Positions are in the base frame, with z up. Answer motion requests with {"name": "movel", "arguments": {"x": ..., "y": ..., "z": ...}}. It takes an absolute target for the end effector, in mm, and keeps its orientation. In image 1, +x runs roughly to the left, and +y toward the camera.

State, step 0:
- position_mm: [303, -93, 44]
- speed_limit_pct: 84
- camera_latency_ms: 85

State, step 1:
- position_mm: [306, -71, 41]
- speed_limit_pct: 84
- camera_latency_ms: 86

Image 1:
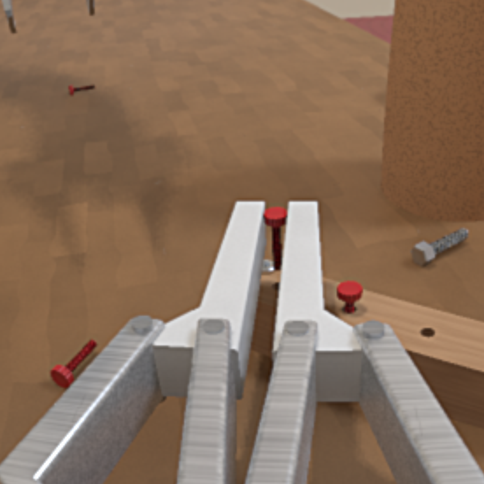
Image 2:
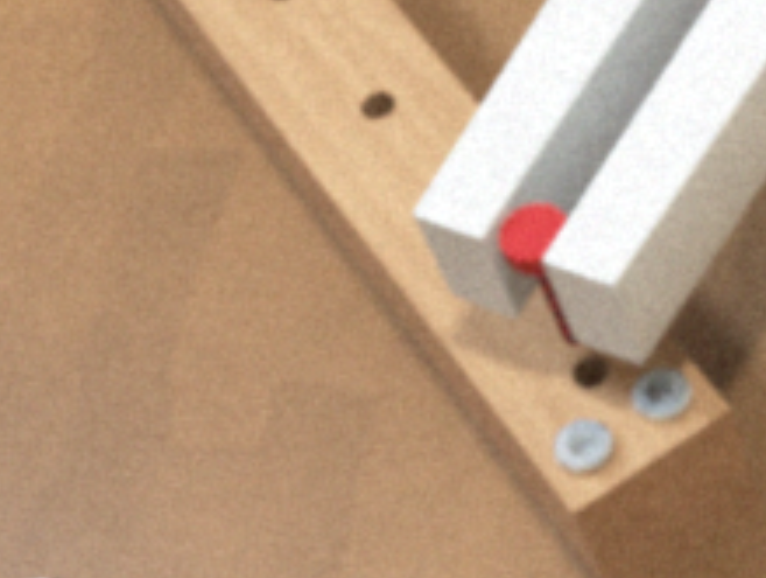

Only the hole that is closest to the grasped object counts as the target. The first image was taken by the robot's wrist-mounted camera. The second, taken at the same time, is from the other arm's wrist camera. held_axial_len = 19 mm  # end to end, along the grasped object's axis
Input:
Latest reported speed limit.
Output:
84%
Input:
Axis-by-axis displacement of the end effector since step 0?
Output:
[3, 22, -3]
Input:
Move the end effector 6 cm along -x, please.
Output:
{"name": "movel", "arguments": {"x": 246, "y": -71, "z": 41}}
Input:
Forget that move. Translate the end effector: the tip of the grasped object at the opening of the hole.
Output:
{"name": "movel", "arguments": {"x": 306, "y": -71, "z": 34}}
